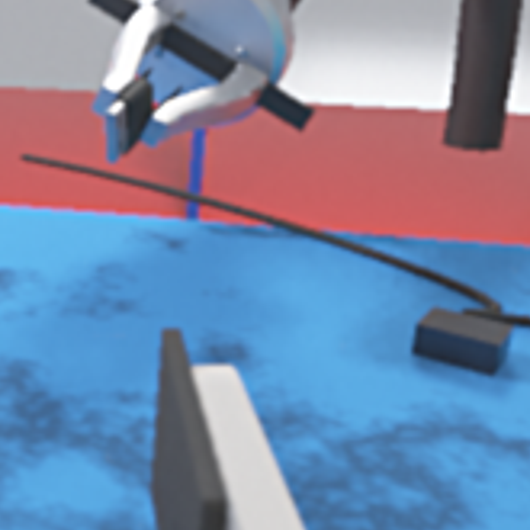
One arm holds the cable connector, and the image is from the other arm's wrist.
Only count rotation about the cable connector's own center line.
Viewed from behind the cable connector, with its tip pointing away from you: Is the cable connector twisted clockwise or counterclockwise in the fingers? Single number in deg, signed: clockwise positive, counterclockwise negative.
28
